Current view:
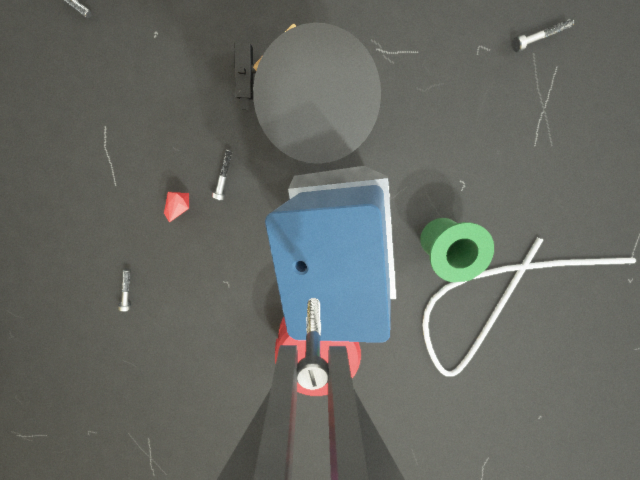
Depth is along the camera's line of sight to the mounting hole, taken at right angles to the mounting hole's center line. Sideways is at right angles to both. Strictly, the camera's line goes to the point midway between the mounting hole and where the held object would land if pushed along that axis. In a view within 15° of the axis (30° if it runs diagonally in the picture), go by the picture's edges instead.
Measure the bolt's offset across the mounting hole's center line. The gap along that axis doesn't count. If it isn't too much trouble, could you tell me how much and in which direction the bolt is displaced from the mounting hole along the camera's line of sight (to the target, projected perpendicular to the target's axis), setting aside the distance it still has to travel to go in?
2.0 mm away from the camera
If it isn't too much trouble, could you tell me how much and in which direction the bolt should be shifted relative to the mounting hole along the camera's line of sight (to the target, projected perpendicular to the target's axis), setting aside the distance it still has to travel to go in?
2.0 mm toward the camera
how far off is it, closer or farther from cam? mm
farther, 2.0 mm
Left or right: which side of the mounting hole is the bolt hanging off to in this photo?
right
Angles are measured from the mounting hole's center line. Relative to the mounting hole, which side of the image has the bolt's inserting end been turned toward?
Left
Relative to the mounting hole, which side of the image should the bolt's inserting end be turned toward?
Right
